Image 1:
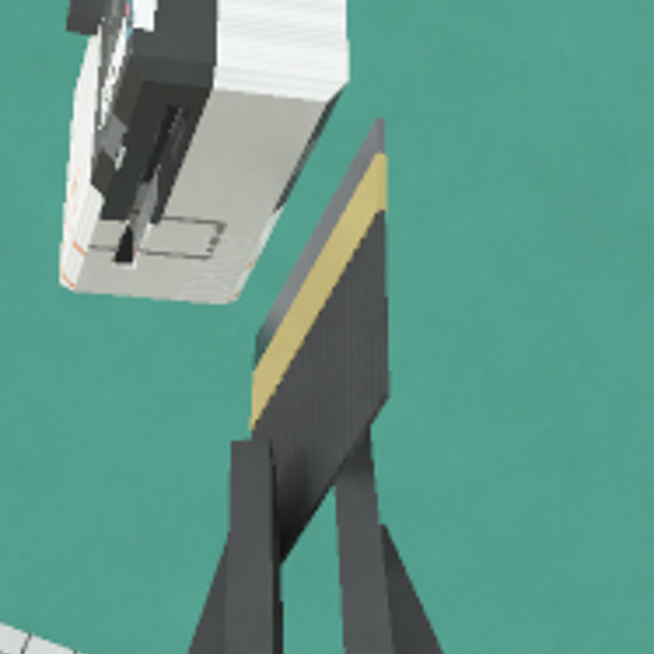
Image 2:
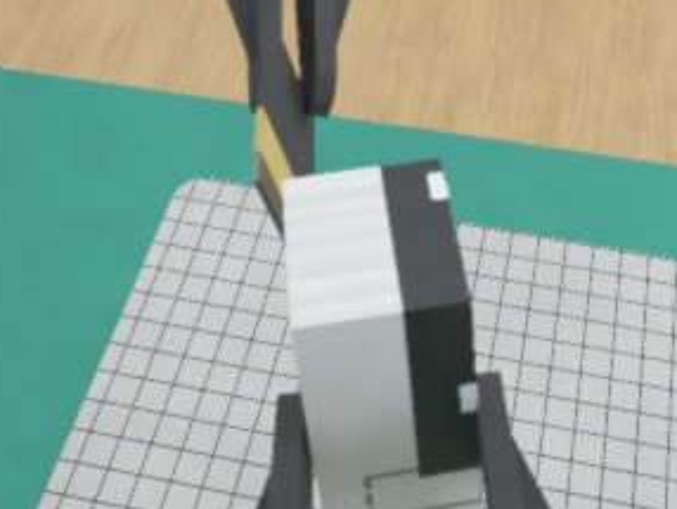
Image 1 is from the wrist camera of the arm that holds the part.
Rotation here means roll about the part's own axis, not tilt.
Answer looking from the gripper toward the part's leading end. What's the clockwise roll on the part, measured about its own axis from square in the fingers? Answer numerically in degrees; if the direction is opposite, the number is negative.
24.7
